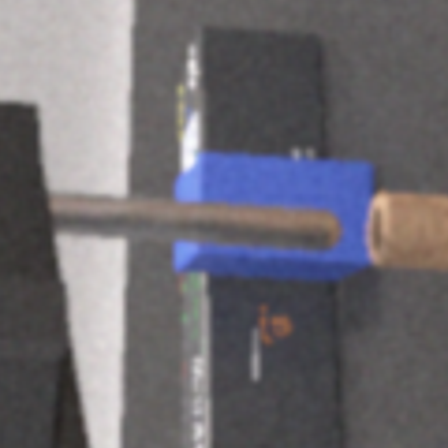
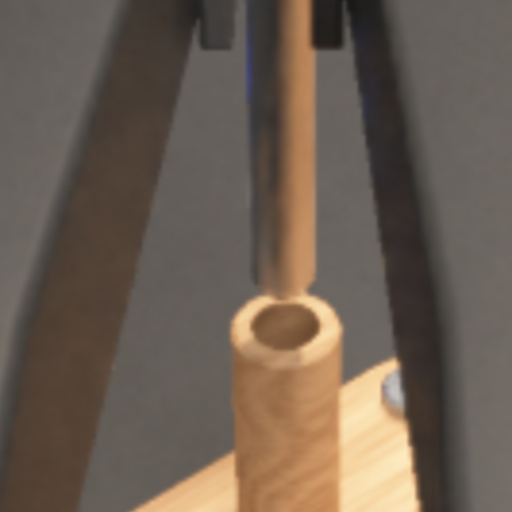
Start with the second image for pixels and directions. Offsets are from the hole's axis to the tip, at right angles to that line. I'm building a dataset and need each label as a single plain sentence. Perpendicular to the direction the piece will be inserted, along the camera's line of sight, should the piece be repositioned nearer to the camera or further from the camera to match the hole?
It should be repositioned further from the camera.
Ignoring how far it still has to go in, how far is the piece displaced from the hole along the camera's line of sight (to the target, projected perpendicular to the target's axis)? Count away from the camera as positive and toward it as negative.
-0.8 mm
